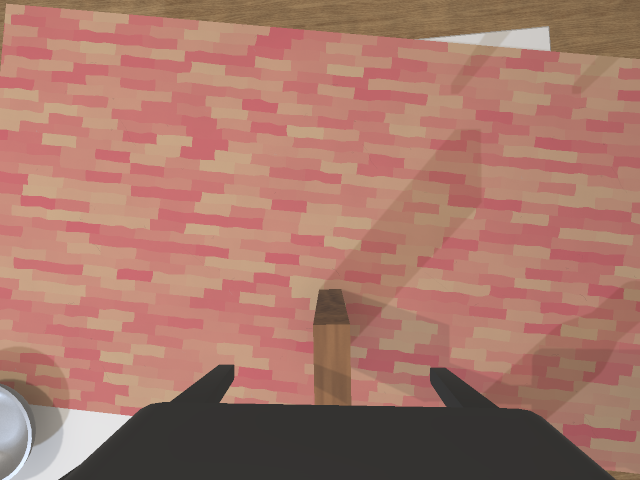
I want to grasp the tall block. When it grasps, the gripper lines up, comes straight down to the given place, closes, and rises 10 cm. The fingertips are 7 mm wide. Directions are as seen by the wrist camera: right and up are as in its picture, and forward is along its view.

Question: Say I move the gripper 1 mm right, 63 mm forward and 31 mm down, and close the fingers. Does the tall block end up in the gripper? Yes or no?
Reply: Yes

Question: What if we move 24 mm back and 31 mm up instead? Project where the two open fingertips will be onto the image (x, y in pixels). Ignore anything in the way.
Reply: [216, 305] and [453, 307]

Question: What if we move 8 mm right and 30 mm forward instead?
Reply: [265, 347] and [426, 350]

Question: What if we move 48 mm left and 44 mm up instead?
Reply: [116, 262] and [311, 264]

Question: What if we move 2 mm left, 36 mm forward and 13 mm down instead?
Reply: [248, 369] and [404, 371]
